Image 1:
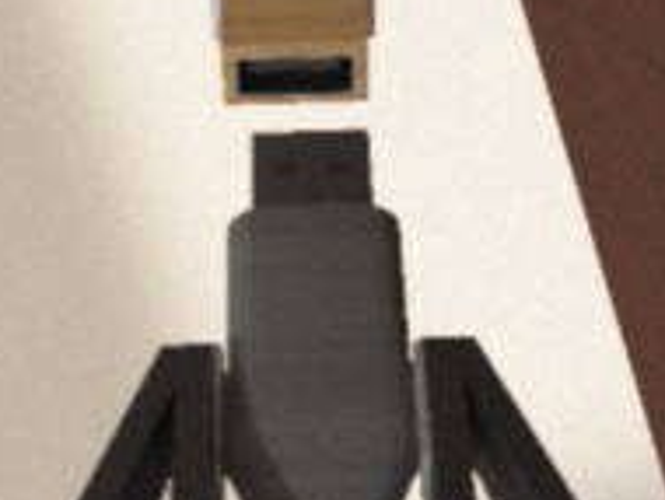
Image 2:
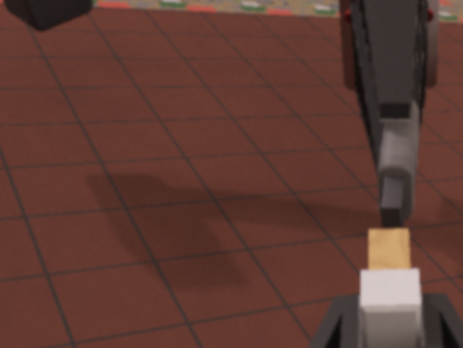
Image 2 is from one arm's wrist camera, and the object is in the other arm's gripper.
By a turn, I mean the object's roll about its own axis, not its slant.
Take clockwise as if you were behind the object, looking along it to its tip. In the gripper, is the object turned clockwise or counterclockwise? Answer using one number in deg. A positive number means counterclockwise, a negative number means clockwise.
0
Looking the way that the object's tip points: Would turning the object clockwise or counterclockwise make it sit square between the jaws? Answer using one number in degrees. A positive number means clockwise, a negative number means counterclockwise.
0
